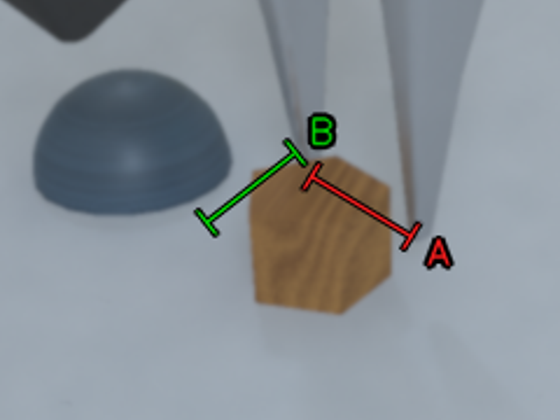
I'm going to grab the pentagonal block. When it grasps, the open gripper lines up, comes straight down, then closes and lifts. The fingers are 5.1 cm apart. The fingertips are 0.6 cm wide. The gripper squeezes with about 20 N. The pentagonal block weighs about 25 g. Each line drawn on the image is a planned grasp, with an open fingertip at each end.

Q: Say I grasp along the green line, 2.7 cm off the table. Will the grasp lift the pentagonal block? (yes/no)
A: no
